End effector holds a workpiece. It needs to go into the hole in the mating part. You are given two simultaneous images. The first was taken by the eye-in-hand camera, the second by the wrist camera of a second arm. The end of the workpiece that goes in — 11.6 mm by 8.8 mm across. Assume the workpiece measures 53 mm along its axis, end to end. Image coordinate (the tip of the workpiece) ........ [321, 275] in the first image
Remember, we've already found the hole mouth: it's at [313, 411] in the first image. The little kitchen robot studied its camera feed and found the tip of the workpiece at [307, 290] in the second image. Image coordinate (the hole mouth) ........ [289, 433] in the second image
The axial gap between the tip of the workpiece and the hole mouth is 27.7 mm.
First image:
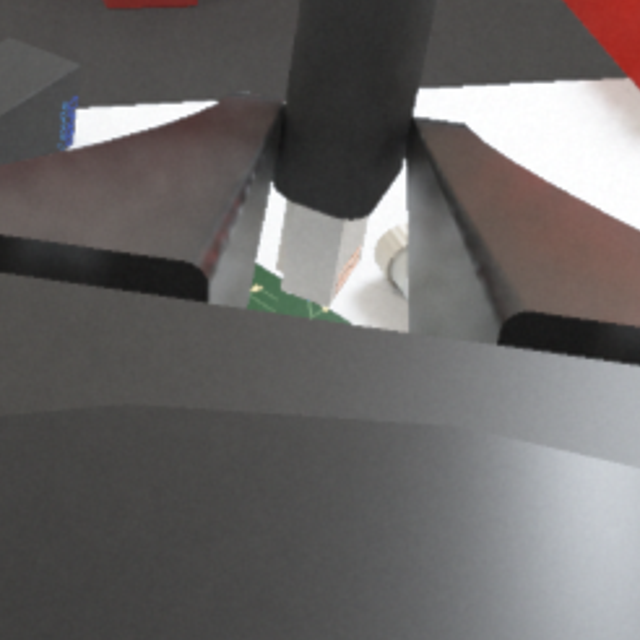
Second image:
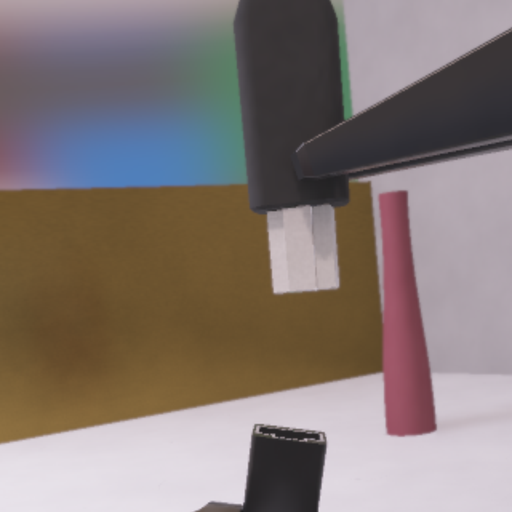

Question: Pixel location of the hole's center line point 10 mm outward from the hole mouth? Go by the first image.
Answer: [319, 366]
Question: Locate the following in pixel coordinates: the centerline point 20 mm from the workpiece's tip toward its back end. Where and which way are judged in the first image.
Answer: [344, 143]
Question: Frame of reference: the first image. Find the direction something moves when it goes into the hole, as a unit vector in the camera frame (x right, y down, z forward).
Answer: [-0.07, 0.79, 0.60]
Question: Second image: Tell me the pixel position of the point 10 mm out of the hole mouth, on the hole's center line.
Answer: [295, 383]
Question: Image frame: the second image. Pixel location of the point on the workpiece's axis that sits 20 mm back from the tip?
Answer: [298, 180]
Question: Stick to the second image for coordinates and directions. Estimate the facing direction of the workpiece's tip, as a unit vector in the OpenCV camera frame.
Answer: [0.09, 0.98, 0.19]
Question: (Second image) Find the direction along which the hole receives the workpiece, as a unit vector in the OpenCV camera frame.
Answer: [-0.12, 0.97, 0.19]
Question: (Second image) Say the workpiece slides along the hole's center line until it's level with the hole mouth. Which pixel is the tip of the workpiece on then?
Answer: [288, 434]
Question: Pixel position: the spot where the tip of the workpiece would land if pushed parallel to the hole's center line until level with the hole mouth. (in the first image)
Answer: [303, 407]
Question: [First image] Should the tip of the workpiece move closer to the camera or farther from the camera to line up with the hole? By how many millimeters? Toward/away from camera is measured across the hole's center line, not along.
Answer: 0.3 mm closer
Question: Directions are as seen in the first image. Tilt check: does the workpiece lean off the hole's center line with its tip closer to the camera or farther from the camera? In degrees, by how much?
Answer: 12° closer
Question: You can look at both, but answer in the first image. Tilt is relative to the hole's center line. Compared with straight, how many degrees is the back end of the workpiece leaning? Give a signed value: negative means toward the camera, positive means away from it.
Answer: +12°
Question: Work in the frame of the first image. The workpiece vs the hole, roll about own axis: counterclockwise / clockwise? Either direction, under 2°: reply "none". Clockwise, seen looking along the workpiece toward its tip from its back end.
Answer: clockwise
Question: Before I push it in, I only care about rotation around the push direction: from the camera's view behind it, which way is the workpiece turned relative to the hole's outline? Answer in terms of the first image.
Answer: Clockwise
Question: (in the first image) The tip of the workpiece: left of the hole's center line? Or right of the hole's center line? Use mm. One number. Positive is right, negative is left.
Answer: -1.5
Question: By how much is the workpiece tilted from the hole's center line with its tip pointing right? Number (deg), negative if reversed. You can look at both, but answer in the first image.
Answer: -2
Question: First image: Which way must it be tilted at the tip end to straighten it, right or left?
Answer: right
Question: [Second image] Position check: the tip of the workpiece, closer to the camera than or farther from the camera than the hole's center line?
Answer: closer
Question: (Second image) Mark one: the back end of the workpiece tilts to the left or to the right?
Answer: left
